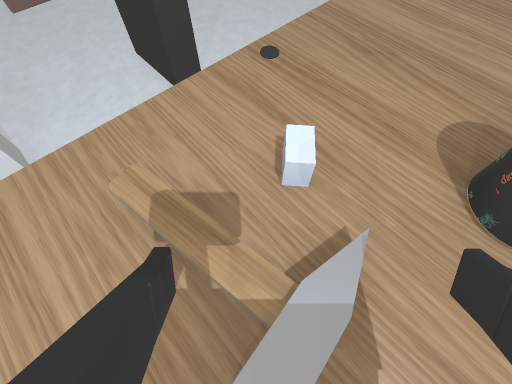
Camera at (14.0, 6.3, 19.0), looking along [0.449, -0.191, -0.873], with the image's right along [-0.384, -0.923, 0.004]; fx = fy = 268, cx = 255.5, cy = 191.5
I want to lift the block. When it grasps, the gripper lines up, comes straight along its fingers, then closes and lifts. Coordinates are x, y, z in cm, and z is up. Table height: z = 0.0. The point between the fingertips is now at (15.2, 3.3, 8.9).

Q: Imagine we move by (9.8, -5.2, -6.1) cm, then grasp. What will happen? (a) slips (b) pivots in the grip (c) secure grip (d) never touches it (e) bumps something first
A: c

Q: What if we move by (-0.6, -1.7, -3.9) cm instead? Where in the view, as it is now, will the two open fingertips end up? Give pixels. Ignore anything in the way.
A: (230, 287) and (439, 288)

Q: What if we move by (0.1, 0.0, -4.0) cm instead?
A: (195, 286) and (402, 287)
